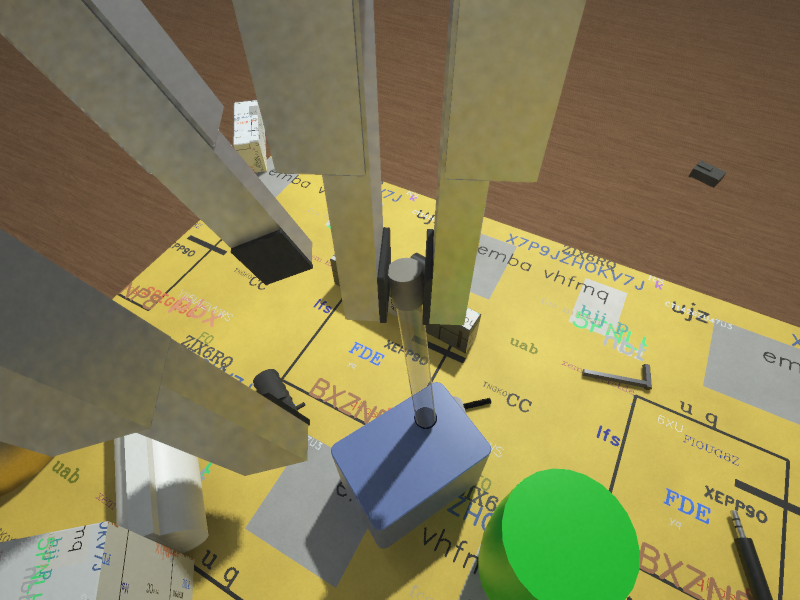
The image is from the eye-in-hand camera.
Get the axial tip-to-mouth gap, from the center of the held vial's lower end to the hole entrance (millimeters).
3
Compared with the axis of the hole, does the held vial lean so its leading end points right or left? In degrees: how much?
7° right
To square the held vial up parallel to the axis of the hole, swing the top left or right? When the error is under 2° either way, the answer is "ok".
Right
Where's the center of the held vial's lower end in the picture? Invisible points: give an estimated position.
x=425, y=419
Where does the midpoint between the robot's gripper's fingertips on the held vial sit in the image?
x=406, y=298
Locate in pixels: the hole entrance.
x=425, y=417
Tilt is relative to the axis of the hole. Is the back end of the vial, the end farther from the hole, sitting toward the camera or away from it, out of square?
Away from it
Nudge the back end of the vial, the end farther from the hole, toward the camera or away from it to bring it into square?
Toward the camera
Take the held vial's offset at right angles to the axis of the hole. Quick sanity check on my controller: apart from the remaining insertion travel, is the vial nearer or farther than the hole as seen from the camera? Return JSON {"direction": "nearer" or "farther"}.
{"direction": "nearer"}
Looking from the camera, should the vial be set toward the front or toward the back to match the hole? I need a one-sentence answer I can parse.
It should be set toward the back.
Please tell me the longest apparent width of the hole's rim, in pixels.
23
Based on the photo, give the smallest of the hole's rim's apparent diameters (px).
22
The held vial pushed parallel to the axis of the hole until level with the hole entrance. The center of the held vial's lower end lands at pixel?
x=425, y=421
